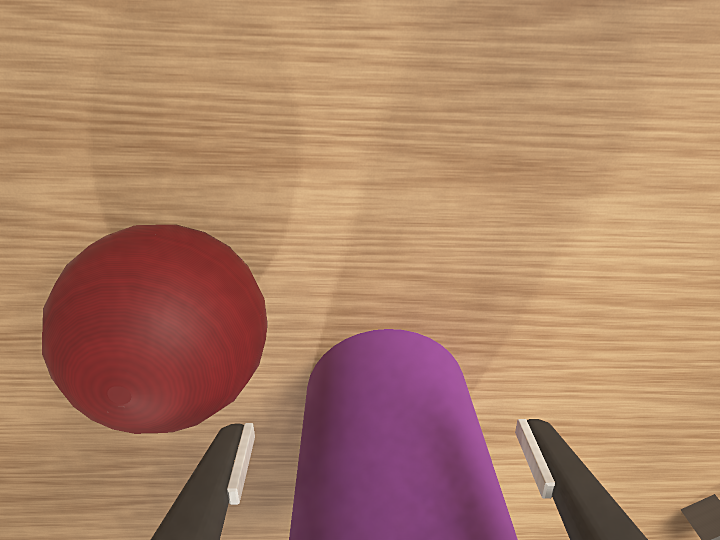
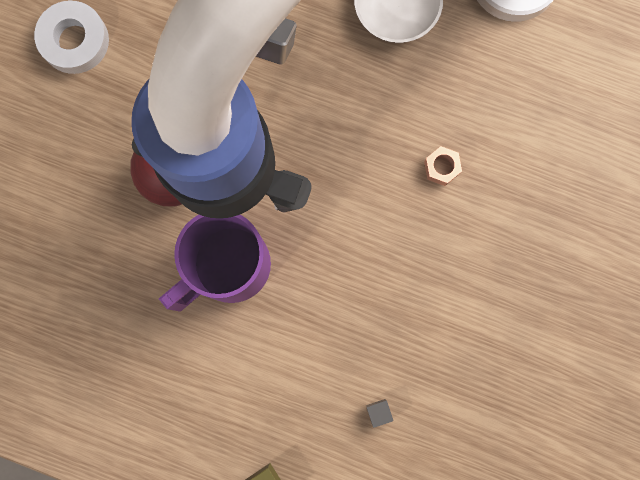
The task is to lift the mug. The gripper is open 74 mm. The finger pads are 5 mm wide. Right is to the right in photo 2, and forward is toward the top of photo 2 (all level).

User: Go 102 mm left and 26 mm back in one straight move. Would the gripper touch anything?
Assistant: Yes
